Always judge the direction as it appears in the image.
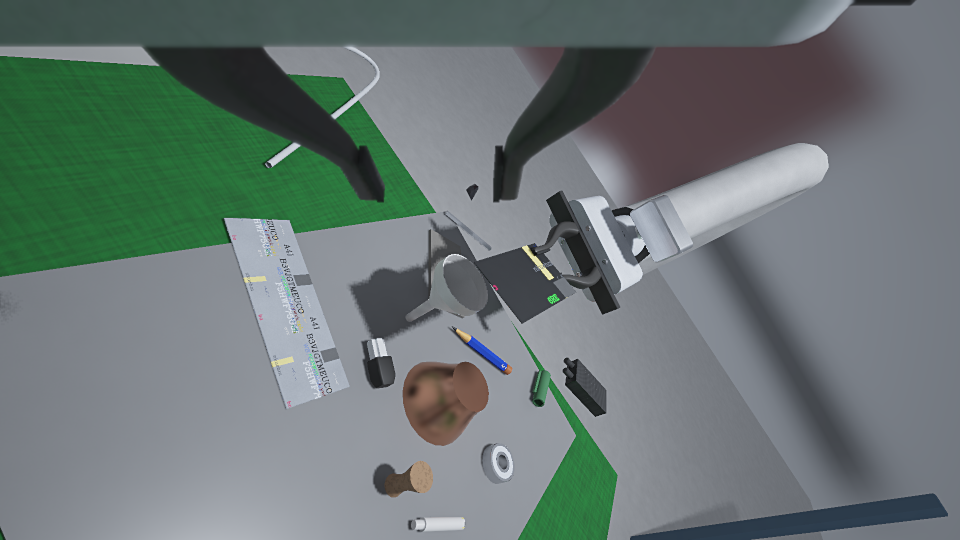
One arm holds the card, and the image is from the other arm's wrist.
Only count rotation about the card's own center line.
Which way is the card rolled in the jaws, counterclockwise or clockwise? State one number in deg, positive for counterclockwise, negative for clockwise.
+15.4
